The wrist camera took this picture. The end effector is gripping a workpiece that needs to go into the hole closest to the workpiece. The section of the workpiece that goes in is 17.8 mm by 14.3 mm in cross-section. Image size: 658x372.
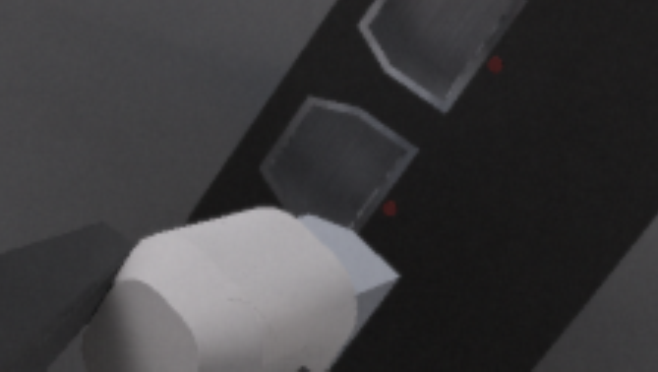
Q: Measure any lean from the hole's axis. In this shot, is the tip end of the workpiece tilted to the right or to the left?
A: It's tilted to the right.

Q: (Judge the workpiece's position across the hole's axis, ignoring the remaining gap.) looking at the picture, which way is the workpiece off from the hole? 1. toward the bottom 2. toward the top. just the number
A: 1

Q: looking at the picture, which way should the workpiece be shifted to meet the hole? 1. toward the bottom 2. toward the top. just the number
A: 2

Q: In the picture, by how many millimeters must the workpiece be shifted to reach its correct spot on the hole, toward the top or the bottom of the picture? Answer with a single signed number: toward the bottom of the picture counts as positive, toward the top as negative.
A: -7.0 mm

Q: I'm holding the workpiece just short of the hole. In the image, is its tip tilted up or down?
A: Down

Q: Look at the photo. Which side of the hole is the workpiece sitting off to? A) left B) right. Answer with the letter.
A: B

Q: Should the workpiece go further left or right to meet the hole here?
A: left
